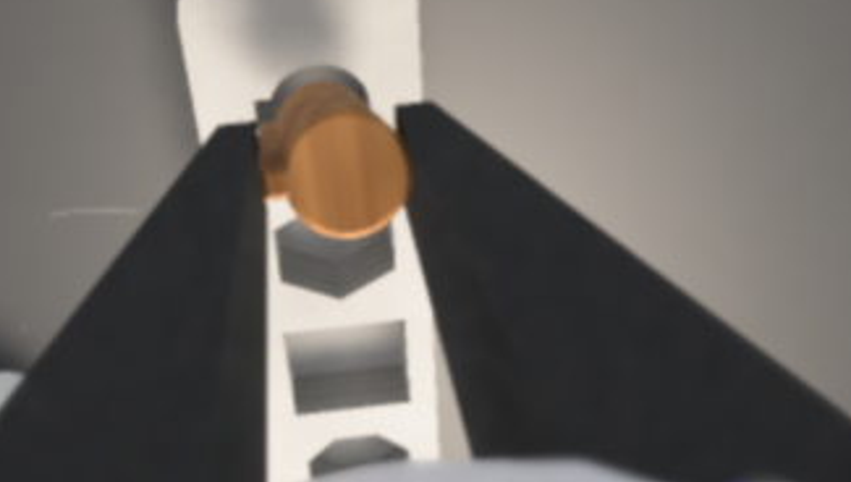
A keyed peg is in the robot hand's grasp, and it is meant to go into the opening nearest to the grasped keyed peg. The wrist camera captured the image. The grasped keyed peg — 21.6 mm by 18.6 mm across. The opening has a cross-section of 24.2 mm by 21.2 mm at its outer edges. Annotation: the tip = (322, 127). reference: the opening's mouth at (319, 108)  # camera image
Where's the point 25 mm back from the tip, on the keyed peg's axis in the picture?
(330, 142)
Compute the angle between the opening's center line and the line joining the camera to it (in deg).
33
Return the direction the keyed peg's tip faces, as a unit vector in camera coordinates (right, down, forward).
[-0.07, -0.12, 0.99]
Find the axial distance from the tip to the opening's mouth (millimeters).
10.0
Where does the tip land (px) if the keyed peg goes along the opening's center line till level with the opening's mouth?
(319, 100)
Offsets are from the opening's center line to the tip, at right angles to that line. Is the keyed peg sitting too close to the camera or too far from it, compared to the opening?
Too close
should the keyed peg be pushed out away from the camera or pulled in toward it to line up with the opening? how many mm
pushed out away from the camera, 2.0 mm
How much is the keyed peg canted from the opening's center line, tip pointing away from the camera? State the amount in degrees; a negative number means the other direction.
28
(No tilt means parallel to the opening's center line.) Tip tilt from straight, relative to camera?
28° away from the camera.
